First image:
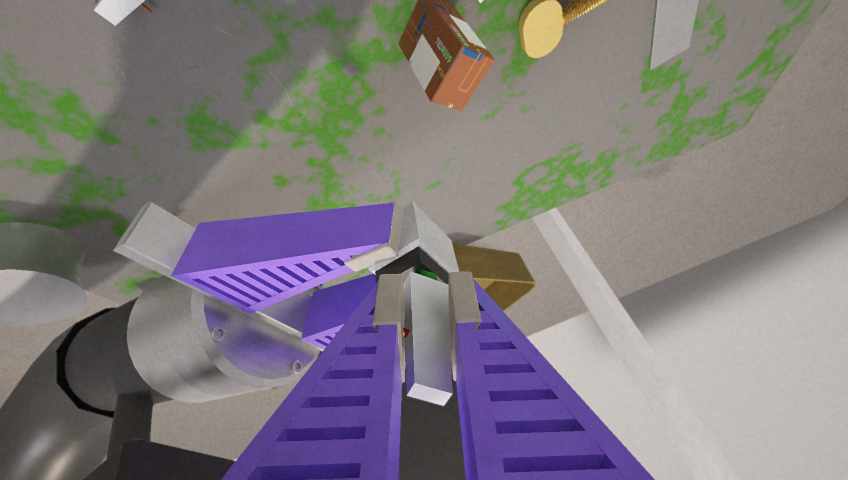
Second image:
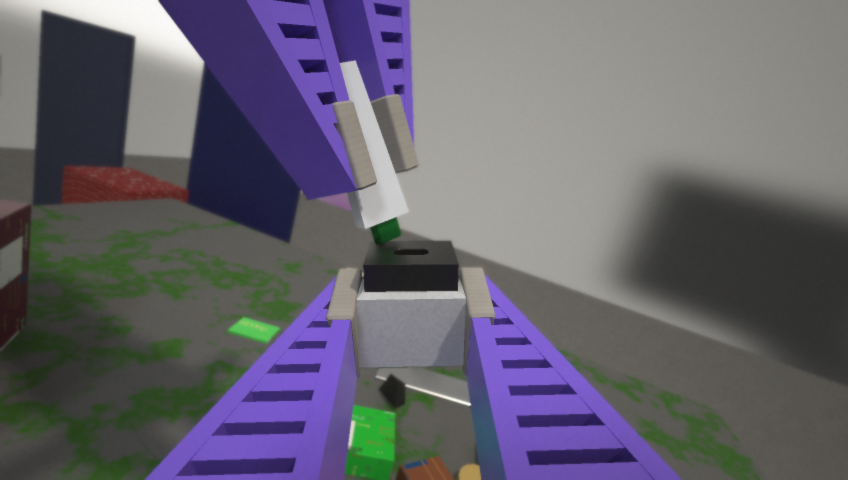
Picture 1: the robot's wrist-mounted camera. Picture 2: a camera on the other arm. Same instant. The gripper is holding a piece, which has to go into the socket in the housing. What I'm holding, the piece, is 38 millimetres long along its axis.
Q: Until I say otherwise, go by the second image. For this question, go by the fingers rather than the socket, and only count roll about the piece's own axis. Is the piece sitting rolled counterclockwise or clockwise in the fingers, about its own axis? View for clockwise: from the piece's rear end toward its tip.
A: Clockwise
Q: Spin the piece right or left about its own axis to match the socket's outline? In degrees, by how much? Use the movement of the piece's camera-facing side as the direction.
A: Left, 30°
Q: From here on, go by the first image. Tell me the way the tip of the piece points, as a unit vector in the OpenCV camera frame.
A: [-0.02, -0.51, 0.86]
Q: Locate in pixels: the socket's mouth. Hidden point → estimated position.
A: (418, 291)
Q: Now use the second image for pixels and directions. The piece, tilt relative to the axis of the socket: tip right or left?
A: Right
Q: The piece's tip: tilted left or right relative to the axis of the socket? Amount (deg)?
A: Right, 15°
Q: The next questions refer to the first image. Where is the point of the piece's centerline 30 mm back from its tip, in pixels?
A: (428, 360)
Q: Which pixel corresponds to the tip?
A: (425, 275)
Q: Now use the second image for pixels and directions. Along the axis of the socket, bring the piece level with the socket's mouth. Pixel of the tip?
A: (388, 243)
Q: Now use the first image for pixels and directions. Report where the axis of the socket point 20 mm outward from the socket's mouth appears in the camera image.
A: (427, 353)
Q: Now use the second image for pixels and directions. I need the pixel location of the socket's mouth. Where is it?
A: (411, 251)
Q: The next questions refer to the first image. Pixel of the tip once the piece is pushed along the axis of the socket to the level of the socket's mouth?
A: (425, 272)
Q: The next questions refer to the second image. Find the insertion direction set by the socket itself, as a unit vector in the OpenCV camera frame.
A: [-0.01, 0.95, 0.32]
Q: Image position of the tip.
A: (388, 239)
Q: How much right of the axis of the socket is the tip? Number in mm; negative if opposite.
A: -5
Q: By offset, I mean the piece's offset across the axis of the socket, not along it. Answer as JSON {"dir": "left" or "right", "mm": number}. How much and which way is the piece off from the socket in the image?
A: {"dir": "left", "mm": 5}
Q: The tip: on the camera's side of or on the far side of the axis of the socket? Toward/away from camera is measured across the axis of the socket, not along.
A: Far side
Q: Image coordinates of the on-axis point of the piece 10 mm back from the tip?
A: (376, 198)
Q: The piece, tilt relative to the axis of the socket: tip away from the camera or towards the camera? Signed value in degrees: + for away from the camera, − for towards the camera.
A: -4
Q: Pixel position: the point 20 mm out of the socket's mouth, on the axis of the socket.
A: (410, 159)
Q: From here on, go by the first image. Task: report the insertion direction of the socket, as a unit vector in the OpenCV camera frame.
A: [-0.13, -0.70, 0.70]
